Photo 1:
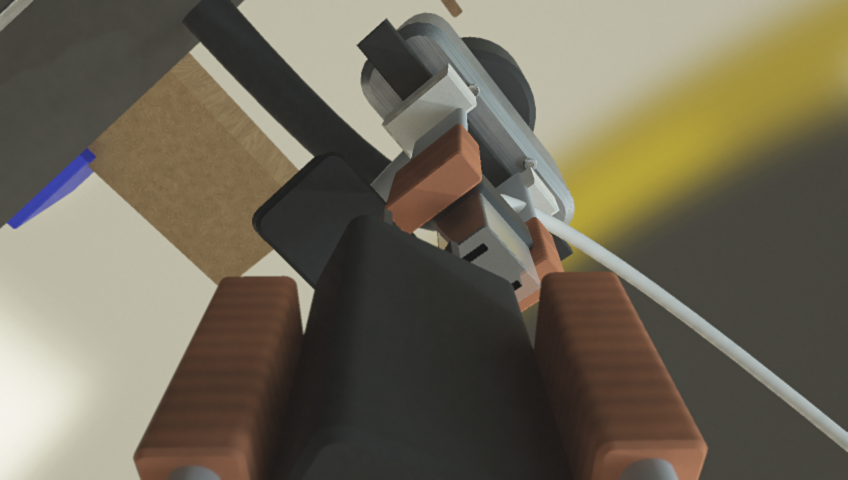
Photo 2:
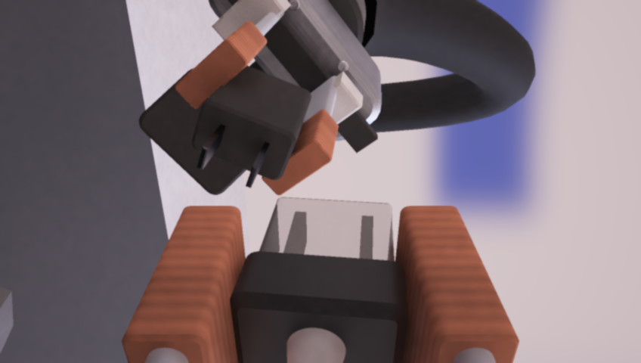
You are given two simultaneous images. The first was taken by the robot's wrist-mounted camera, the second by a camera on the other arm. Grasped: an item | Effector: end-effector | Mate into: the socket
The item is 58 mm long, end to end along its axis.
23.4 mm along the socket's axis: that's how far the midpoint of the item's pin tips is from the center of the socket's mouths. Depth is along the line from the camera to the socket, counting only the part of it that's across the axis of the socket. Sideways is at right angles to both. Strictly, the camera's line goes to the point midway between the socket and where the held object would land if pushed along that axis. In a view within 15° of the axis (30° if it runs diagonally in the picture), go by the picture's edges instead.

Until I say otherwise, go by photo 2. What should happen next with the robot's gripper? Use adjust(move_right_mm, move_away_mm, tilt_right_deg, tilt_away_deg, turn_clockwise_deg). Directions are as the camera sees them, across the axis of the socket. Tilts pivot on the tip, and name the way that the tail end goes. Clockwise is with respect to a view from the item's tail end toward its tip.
adjust(26.1, -10.6, 0, -3, 21)
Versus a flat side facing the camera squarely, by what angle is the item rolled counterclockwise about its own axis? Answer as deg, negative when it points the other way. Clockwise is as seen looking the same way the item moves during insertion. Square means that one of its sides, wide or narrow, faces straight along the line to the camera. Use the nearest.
-11
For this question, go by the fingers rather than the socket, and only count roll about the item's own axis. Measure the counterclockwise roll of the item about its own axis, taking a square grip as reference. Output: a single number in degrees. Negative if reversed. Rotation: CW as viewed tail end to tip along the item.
-29
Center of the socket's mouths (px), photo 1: (490, 273)
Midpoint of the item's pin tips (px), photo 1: (413, 239)
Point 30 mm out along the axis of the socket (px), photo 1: (509, 362)
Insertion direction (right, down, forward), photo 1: [-0.02, -0.49, 0.87]
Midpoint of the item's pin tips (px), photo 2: (226, 168)
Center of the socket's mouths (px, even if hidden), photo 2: (333, 228)
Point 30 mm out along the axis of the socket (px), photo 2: (343, 158)
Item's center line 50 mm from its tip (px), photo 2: (266, 104)
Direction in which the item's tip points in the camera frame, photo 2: [-0.09, 0.46, -0.88]
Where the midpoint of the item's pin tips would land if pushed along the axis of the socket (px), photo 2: (193, 223)
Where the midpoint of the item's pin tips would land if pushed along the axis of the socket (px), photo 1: (412, 183)
